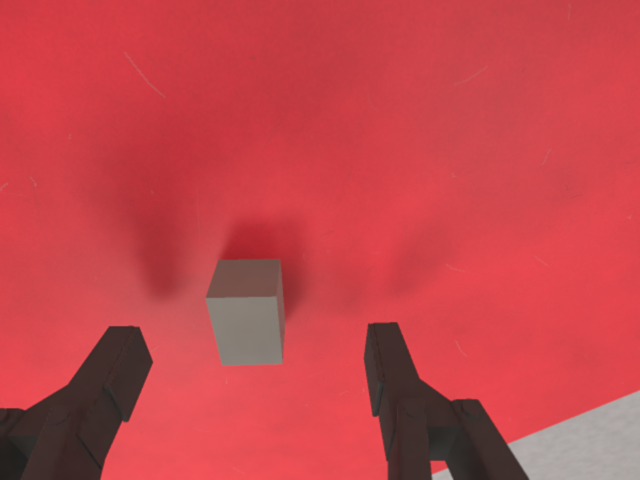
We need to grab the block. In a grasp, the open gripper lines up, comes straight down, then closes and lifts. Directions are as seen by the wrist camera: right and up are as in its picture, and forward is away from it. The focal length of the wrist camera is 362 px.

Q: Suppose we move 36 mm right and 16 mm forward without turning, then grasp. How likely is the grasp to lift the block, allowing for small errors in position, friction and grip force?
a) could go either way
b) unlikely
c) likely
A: b

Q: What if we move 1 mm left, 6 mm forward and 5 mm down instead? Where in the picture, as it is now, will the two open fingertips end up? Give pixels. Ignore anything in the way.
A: [151, 353] and [359, 349]

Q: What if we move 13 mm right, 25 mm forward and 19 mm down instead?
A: [208, 373] and [389, 370]
